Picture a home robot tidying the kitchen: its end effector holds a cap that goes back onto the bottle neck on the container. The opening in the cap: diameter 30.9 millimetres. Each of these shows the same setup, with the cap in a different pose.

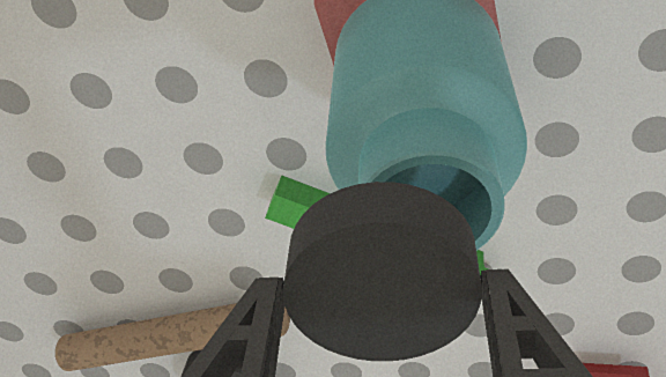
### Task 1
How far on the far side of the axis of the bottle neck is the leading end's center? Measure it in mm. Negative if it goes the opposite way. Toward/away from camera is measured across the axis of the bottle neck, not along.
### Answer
0.0
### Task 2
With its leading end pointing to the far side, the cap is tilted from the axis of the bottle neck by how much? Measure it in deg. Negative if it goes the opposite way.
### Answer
0
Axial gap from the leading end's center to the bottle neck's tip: 11.4 mm

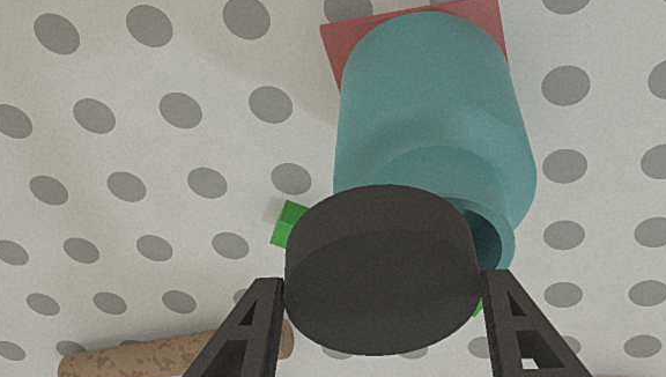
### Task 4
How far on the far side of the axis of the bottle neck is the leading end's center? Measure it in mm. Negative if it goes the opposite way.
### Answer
-6.0
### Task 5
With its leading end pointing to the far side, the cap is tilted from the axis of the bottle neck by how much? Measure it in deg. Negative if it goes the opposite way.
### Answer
-5
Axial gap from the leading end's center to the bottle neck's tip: 5.2 mm

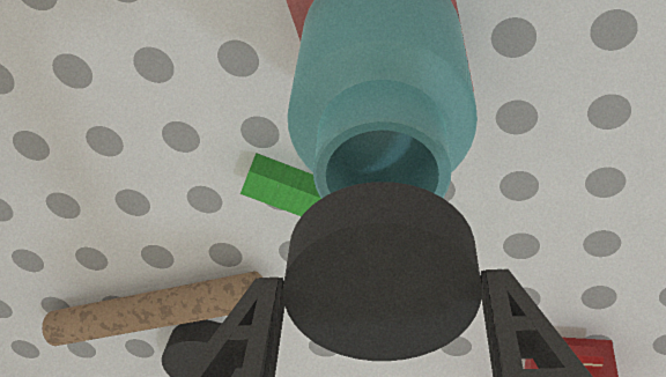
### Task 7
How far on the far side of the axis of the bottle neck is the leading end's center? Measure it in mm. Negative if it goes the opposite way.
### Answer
0.0
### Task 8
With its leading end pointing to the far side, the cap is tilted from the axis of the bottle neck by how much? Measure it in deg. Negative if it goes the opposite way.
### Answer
0
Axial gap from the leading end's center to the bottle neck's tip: 23.8 mm

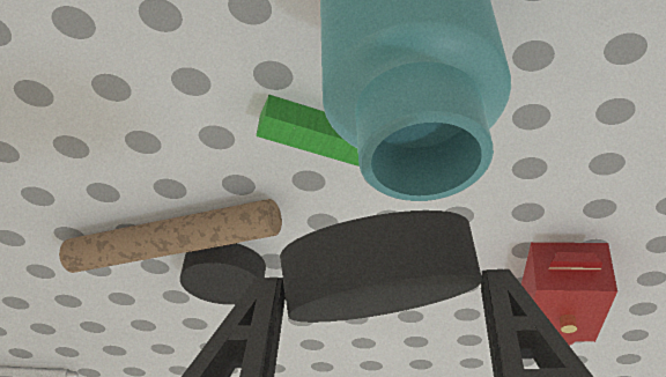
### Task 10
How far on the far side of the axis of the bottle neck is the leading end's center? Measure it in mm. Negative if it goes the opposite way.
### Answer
-11.2
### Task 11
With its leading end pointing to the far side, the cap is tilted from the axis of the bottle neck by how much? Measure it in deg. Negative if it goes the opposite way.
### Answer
-21
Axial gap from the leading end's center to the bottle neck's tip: 27.5 mm

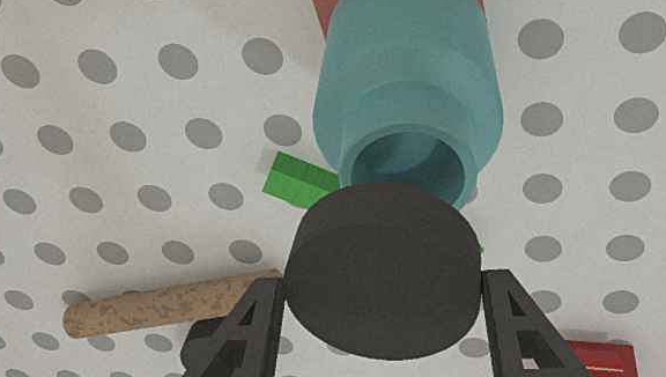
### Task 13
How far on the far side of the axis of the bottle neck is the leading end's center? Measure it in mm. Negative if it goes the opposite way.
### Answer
+0.2
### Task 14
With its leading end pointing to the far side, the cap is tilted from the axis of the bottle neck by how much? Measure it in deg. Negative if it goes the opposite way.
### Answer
-1
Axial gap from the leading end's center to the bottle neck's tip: 22.8 mm

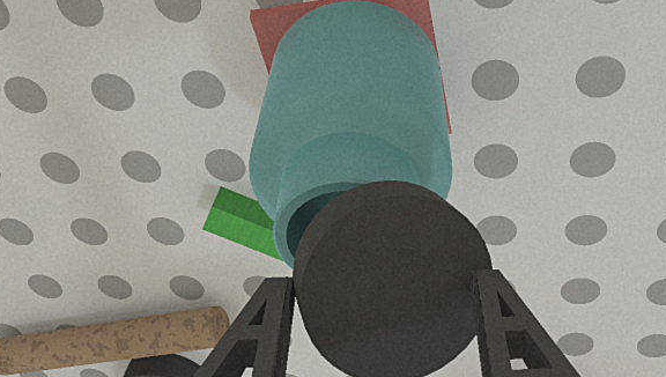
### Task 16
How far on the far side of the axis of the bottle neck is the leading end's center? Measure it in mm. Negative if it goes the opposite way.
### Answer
+0.3
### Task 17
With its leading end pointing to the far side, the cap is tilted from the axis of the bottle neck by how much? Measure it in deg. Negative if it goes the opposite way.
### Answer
+25
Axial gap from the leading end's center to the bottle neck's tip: 8.2 mm

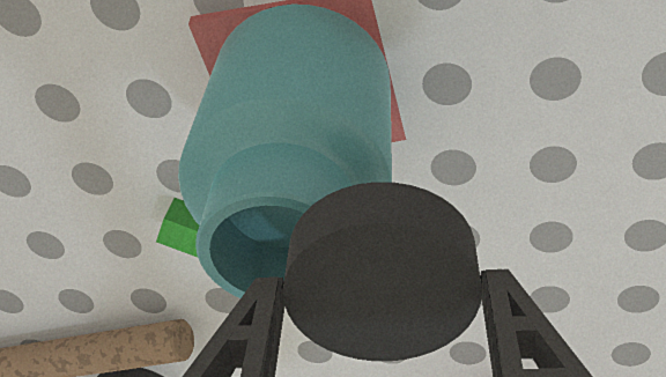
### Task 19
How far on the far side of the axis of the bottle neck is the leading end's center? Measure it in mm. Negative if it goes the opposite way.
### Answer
-2.5
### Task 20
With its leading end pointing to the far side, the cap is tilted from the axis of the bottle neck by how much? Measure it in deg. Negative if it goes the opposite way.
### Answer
0
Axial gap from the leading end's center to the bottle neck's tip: 0.2 mm

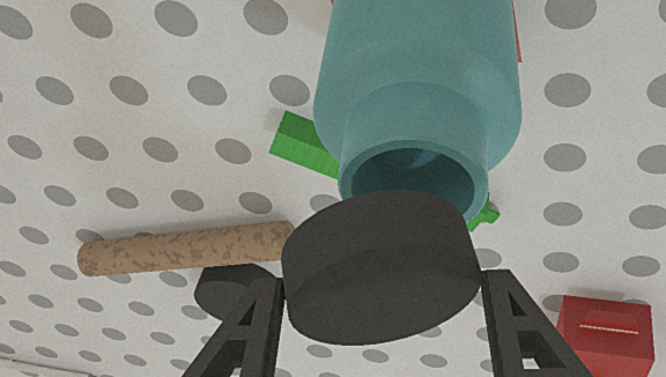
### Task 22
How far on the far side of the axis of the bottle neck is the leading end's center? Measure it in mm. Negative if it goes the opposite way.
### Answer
+2.1
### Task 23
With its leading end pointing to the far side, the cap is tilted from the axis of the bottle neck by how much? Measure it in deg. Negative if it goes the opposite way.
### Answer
-4
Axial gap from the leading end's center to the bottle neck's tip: 12.8 mm
